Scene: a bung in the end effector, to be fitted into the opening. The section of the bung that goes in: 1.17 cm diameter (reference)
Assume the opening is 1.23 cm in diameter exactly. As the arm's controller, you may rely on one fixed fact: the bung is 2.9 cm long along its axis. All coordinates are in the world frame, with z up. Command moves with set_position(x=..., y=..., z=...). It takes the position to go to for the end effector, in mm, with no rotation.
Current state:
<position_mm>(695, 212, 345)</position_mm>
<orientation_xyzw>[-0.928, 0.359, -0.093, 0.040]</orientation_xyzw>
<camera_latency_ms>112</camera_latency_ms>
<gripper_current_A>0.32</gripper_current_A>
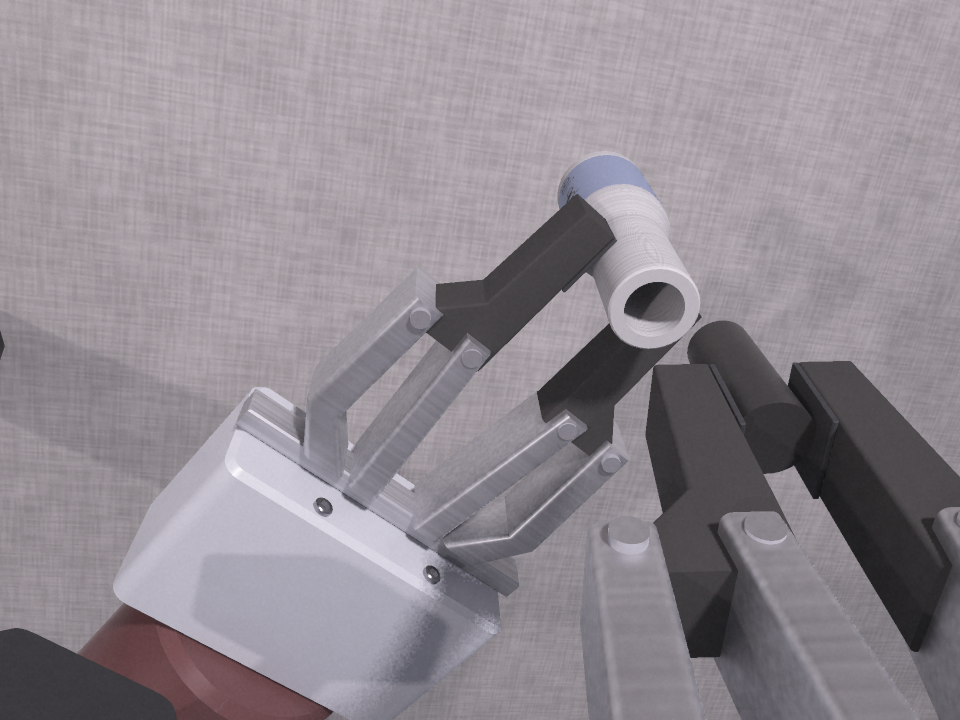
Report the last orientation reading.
[-0.928, 0.359, -0.093, 0.040]
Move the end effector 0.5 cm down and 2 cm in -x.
set_position(x=675, y=212, z=340)
